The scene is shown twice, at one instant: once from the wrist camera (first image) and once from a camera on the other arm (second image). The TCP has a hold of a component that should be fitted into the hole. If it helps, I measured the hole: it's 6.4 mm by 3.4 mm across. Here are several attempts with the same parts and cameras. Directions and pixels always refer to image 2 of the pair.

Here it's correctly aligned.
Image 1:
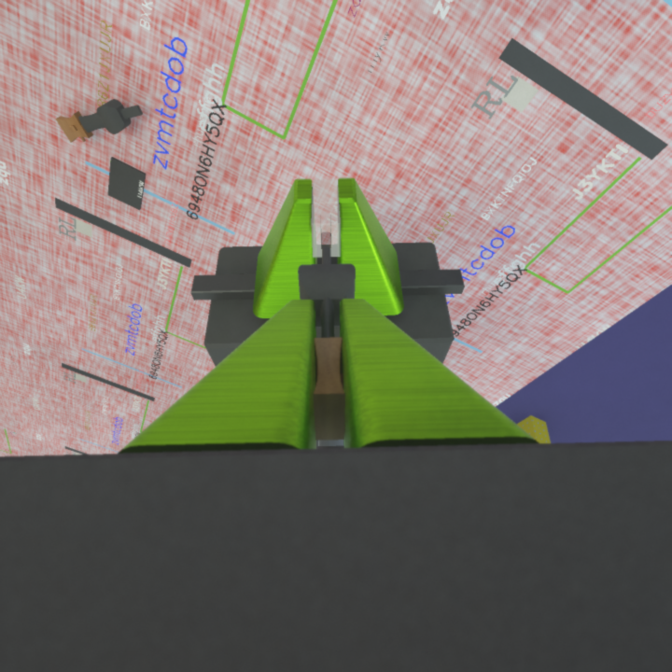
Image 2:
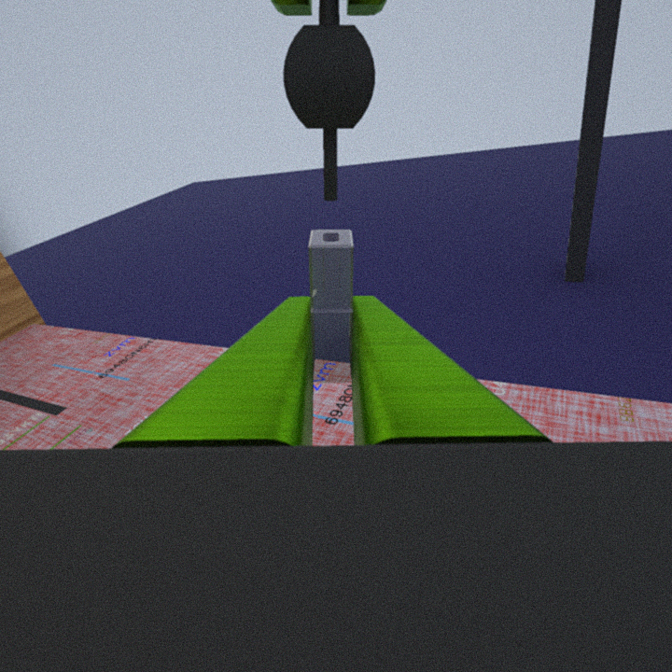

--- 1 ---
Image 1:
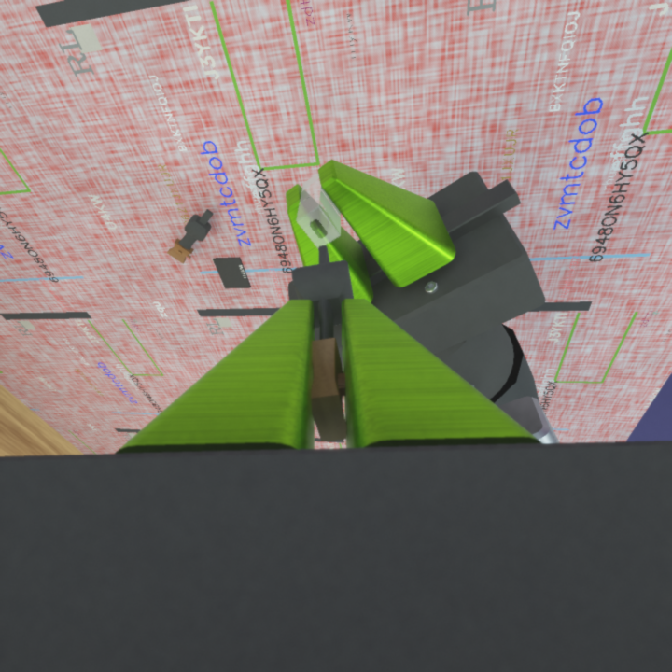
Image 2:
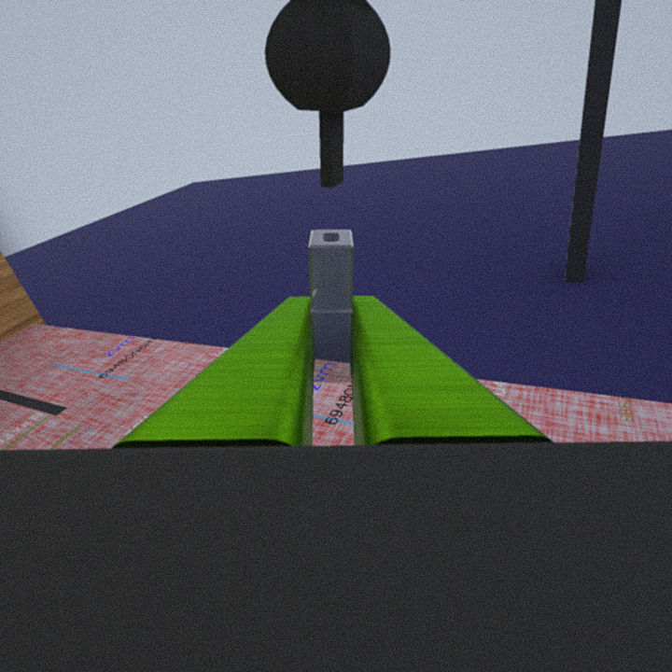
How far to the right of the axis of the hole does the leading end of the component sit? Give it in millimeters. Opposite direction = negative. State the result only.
+0.3
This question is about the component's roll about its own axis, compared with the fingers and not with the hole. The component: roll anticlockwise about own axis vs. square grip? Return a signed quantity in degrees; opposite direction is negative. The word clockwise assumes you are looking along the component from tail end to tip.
+9
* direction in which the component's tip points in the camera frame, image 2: [0.00, 0.82, 0.57]

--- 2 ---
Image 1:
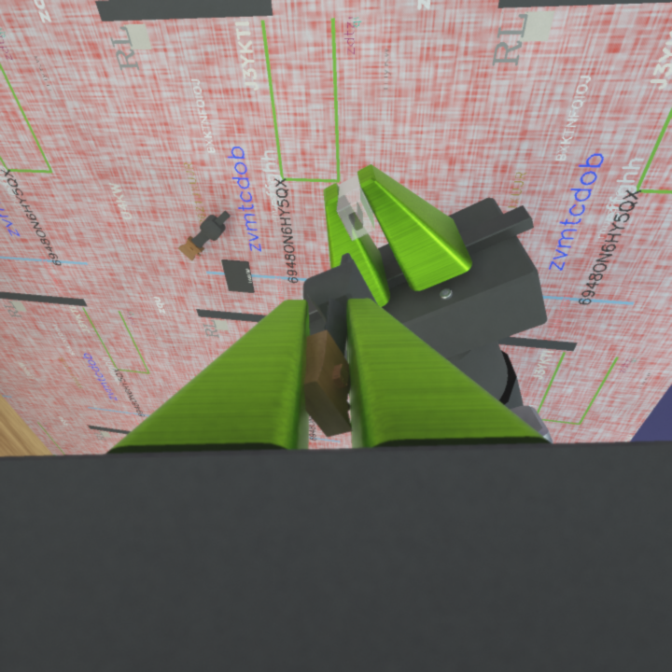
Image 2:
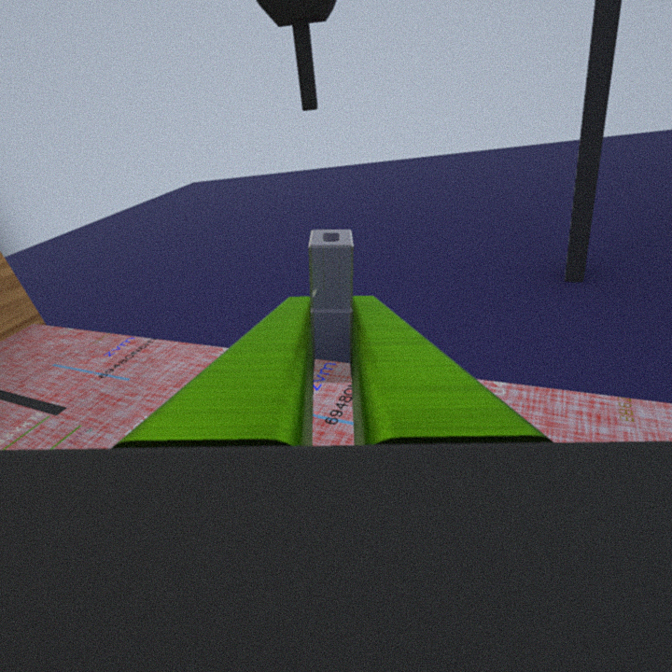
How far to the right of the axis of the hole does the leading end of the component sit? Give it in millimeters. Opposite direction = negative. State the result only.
-3.4
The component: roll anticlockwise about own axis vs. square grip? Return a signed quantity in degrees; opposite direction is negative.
+28
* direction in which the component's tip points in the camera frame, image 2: [0.10, 0.85, 0.51]

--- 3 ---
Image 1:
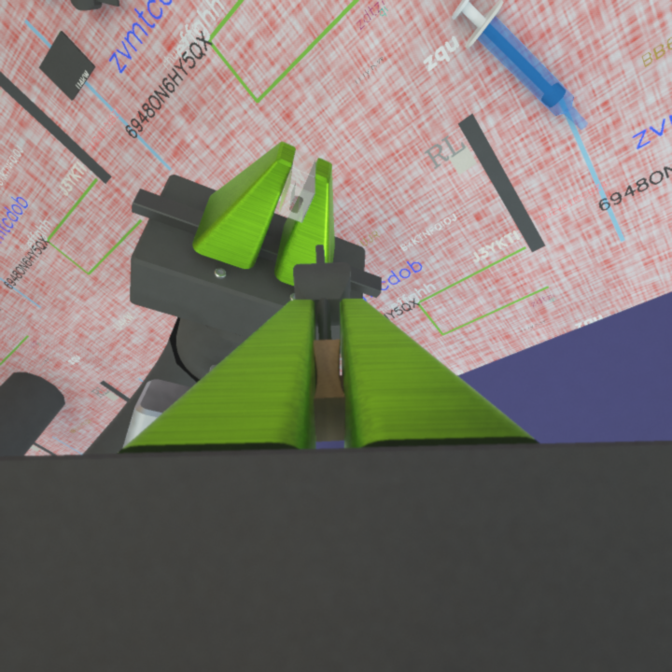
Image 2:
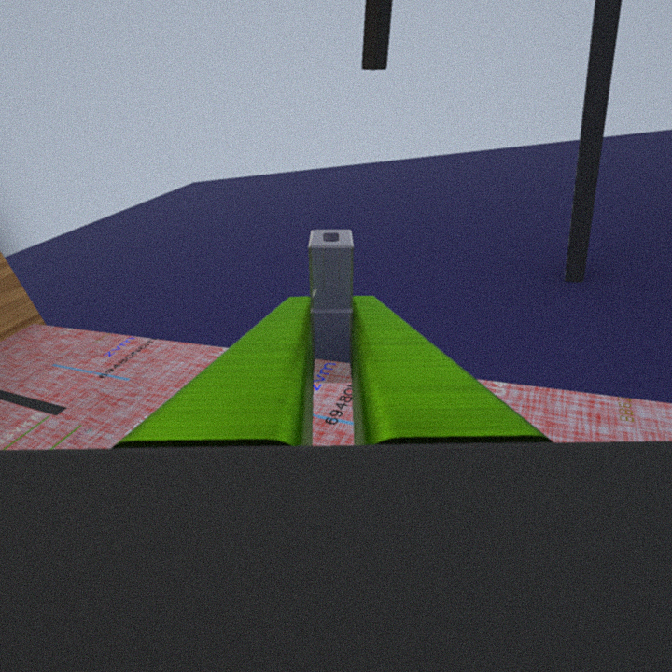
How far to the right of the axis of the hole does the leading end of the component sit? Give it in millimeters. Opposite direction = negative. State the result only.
+7.6
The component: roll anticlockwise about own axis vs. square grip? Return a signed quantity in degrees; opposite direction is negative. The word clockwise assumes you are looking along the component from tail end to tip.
0
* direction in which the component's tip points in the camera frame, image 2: [-0.04, 0.86, 0.50]

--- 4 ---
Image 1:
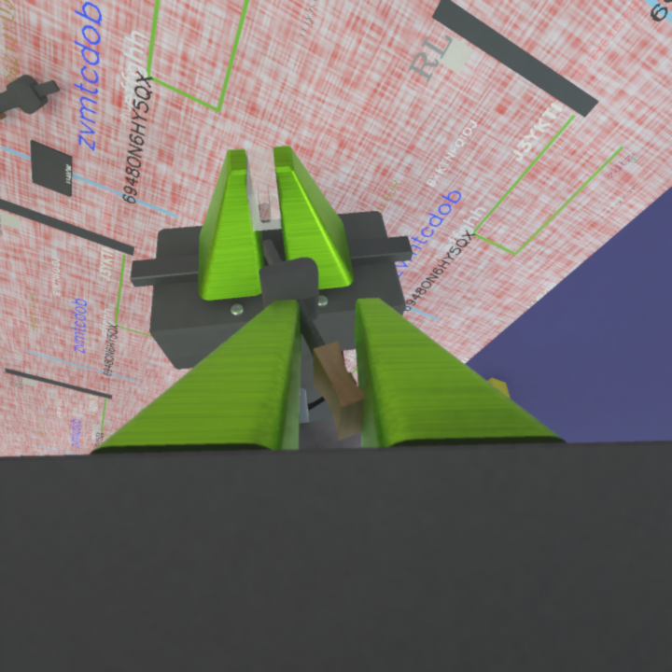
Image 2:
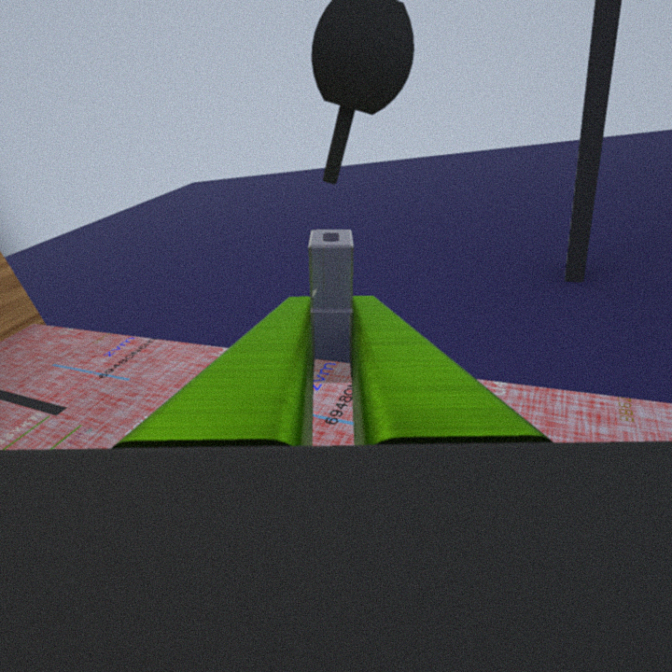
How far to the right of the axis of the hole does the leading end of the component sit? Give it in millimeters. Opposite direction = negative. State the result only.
-0.1
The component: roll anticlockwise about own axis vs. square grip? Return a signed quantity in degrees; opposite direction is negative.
-2
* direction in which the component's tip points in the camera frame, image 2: [-0.25, 0.79, 0.56]

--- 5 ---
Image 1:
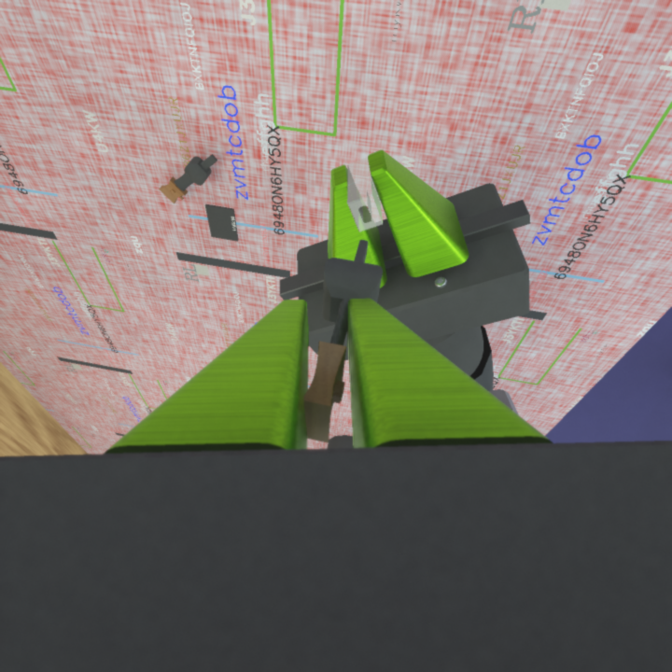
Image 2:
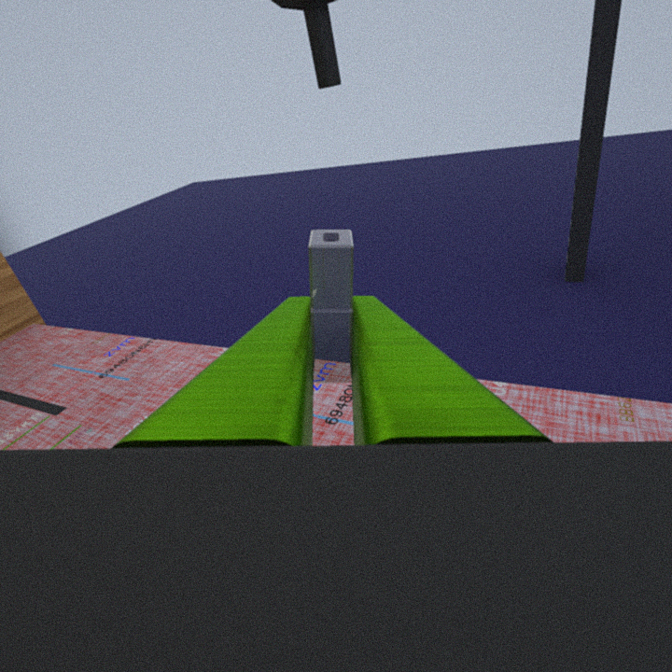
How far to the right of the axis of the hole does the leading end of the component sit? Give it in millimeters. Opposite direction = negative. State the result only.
+0.1
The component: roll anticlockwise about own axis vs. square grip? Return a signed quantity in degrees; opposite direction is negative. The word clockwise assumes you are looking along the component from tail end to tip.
-3
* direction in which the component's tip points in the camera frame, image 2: [0.20, 0.85, 0.49]
